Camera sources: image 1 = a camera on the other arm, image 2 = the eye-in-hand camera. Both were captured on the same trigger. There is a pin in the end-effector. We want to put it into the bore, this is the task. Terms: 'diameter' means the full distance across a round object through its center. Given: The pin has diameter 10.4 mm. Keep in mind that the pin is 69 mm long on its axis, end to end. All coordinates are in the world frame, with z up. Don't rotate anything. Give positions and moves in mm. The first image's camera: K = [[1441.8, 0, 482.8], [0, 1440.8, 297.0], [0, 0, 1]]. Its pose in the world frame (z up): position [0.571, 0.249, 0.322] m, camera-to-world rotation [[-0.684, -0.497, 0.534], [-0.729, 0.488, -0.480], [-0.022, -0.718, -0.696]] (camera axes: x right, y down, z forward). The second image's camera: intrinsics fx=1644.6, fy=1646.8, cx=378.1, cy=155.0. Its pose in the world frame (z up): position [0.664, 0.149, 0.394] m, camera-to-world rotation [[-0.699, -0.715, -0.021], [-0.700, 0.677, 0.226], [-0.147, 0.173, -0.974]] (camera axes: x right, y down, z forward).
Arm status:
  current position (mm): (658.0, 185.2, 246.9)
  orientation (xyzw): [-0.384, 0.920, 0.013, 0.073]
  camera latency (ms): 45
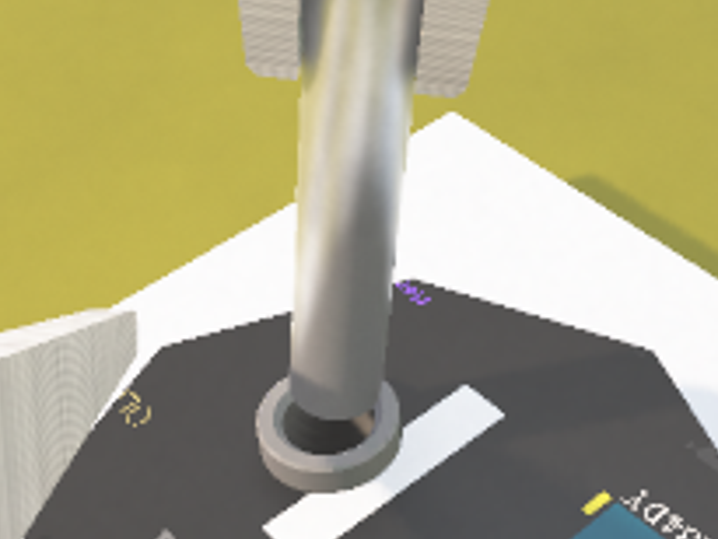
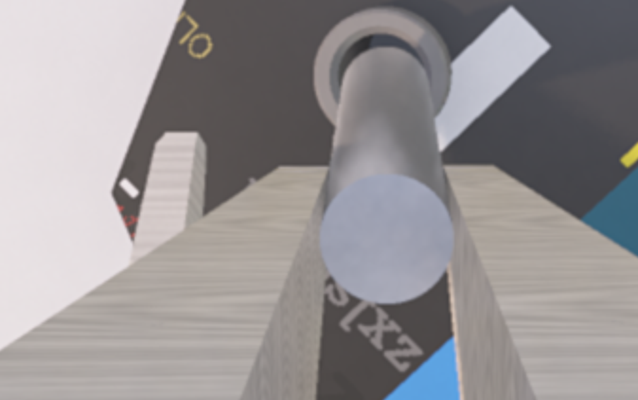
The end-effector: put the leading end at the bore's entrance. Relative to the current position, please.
(1.6, 0.6, -5.9)
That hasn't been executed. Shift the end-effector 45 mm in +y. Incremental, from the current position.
(0.0, 45.0, 0.0)
